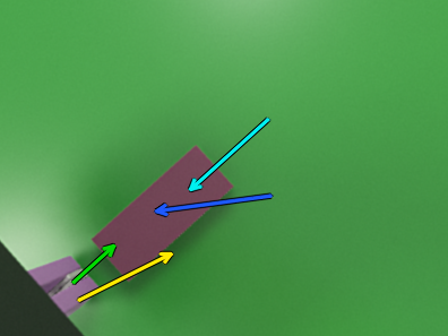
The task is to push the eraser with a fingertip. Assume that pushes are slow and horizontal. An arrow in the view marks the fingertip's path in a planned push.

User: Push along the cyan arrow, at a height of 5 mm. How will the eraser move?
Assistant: It slides along with almost no turn.
